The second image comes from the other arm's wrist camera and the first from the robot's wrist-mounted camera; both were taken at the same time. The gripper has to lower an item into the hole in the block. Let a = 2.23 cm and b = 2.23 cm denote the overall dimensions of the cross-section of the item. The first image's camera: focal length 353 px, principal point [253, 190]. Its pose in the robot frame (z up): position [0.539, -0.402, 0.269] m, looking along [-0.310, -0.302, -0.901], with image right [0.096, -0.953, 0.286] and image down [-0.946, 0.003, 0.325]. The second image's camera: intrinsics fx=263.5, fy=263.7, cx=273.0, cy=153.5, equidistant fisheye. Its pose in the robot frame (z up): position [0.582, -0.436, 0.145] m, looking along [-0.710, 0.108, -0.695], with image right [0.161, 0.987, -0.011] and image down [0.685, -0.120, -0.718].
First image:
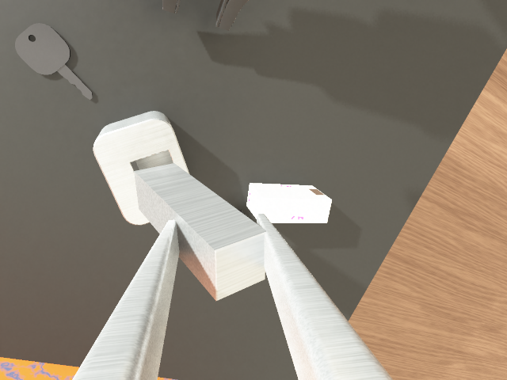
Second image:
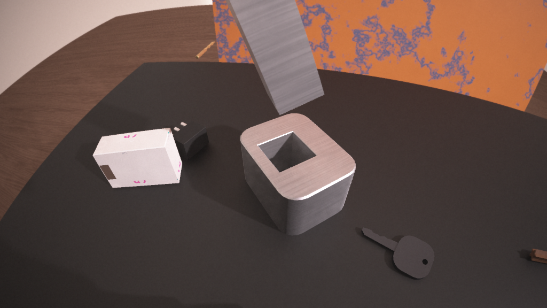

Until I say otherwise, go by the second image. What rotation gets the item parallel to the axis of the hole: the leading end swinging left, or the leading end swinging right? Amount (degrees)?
left, 19.0 degrees
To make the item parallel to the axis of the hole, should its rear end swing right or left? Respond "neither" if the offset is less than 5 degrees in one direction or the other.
right
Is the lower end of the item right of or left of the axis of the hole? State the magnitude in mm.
right, 2.9 mm
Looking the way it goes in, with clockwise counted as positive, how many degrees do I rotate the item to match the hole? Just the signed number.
-14.3
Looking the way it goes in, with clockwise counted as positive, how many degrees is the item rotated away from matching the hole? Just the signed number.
+14.3
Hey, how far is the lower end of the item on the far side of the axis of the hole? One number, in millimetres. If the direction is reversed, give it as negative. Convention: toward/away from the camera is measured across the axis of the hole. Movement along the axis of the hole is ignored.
-4.9
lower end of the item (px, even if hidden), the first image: [156, 185]
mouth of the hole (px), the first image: [156, 173]
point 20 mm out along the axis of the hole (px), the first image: [157, 183]
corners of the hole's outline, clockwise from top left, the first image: [130, 162], [168, 149], [181, 184], [145, 197]
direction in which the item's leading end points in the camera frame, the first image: [-0.57, -0.36, 0.74]
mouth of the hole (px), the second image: [286, 149]
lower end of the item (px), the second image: [294, 94]
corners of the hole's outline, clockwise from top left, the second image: [257, 145], [292, 131], [316, 155], [279, 171]
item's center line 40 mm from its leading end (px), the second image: [265, 17]
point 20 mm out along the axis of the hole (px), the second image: [287, 123]
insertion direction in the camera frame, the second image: [0.01, 0.72, 0.70]
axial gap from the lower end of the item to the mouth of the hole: 41.1 mm
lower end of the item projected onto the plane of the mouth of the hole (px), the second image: [291, 155]
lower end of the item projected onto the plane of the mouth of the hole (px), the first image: [154, 165]
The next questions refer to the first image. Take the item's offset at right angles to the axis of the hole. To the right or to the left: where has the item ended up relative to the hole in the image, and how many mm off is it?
To the left, 1.0 mm
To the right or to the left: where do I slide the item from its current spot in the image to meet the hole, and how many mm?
To the right, 1.0 mm
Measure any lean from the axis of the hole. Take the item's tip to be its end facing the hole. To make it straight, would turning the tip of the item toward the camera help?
No
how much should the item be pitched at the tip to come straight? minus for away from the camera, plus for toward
-5.6°
